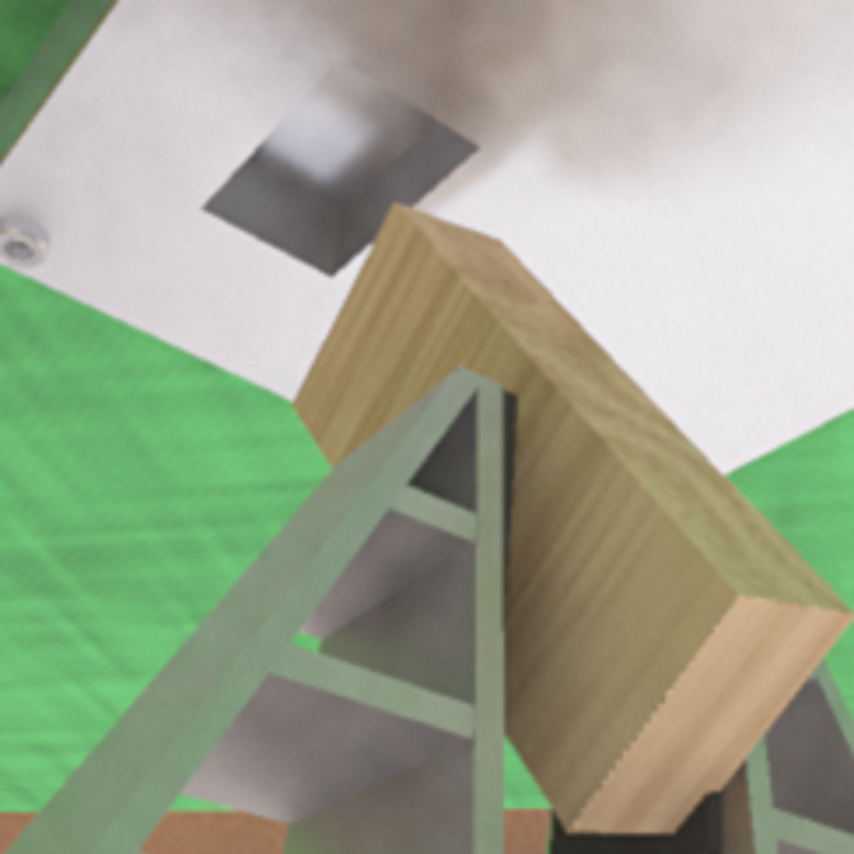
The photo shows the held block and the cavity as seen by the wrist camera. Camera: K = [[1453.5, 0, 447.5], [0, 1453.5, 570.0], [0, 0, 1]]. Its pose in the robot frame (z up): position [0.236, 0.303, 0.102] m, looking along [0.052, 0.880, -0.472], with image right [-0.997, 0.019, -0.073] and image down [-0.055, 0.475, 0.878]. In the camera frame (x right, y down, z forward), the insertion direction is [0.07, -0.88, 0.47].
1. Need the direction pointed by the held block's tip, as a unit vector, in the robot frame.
[0.50, 0.27, -0.83]
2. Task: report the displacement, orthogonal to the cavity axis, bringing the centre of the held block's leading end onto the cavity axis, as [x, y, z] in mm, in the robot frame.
[6.1, -4.7, 0.0]
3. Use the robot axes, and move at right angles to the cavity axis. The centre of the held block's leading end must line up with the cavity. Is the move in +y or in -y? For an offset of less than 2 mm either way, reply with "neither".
-y
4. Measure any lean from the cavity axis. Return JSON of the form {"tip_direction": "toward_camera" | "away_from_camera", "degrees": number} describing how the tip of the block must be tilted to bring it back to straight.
{"tip_direction": "toward_camera", "degrees": 22}
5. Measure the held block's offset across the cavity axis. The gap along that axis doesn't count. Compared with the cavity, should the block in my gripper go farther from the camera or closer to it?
It should go closer to the camera.
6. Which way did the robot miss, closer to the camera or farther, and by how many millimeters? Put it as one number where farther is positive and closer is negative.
+3.7 mm
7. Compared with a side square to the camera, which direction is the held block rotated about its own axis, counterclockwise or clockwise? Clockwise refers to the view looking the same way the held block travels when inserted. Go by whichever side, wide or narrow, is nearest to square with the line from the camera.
counterclockwise
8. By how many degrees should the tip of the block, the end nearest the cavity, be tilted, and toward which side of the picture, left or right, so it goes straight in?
27° to the right
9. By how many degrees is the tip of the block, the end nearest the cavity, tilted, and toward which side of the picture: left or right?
27° to the left
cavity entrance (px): (335, 179)
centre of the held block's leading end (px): (394, 321)
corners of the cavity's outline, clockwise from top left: (339, 58), (481, 147), (332, 278), (199, 208)
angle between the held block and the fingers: 34 degrees
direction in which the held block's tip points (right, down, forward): [-0.43, -0.63, 0.65]
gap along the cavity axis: 11.8 mm
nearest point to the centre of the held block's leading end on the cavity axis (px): (320, 284)
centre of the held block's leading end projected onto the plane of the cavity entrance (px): (406, 218)
